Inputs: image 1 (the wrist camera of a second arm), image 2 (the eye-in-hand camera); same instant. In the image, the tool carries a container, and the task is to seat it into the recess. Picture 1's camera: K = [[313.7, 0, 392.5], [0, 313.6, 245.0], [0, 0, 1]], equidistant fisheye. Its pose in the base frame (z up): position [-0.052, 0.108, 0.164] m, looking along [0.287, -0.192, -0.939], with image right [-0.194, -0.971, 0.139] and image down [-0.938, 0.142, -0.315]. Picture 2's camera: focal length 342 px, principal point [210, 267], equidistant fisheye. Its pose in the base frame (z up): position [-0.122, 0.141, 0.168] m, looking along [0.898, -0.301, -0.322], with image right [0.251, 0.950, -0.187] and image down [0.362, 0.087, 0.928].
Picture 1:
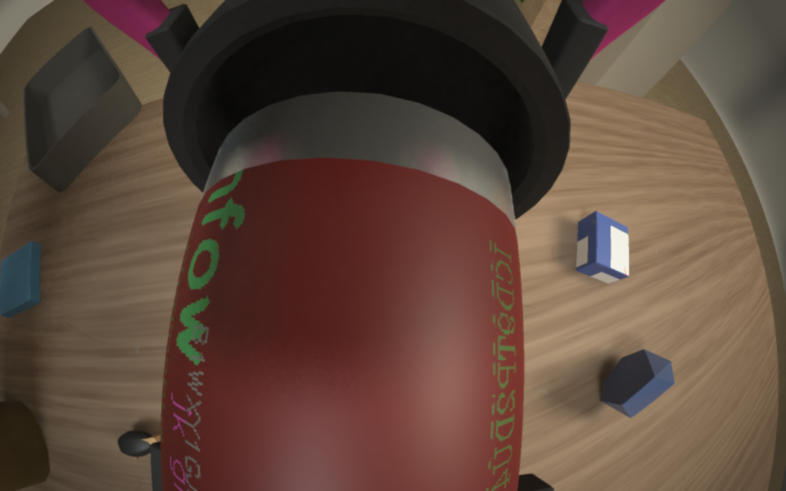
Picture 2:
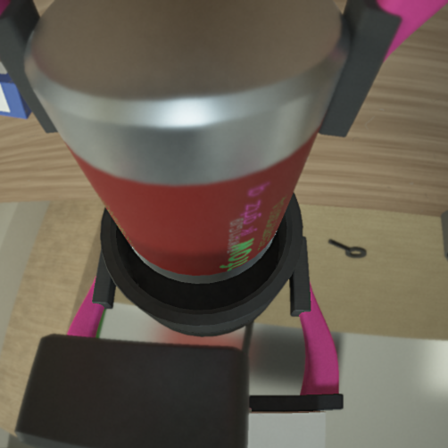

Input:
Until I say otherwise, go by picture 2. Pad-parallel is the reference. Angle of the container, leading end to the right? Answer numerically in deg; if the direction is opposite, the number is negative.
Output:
0
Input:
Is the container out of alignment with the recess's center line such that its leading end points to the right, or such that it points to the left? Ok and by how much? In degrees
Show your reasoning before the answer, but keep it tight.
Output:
Leading end at [200, 209]
50 mm back along its center line: [192, 109]
If it were straight, that would be at [188, 110]
The difference has a component of 3.5 px to the right
At about 4.62 px/mm, that's 3.5 / 4.62 = 0.8 mm
Its rear end leans asin(0.8 / 50) = 1° that way, so its leading end points to the left
=> 1 degree left
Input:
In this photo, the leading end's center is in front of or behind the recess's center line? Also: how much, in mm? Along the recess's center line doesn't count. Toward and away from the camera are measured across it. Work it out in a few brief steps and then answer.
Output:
Picture 2: leading end at [200, 209], recess at [200, 221]
Picture 1: leading end at [361, 195], recess at [359, 179]
Let g be the gap along the axis, d the offset away from picture 2's camera, and s the offset to the right in picture 2
s ≈ 0.8 mm
In picture 2 it looks 4.1 mm out along the axis: 0.41 g + 0.91 d - 0.01 s = 4.1
In picture 1 it looks 3.0 mm out along the axis: 0.83 g + 0.53 d + 0.18 s = 3.0
Solving: g = 0.8 mm, d = 4.2 mm
=> 4.2 mm behind
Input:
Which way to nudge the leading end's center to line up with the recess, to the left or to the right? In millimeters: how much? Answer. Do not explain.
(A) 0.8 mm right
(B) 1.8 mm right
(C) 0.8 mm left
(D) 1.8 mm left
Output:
C
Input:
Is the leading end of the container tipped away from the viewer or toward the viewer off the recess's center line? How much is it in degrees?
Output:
0 degrees
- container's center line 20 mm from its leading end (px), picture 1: [350, 302]
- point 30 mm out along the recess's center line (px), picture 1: [345, 357]
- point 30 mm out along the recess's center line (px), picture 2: [193, 175]
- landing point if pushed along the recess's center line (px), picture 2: [200, 210]
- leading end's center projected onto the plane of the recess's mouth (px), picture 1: [361, 191]
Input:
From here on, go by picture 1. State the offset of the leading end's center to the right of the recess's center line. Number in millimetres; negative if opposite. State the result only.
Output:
0.5
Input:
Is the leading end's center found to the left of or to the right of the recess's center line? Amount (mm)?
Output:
0.5 mm right
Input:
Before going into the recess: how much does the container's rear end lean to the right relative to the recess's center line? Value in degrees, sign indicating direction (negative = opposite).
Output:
-1
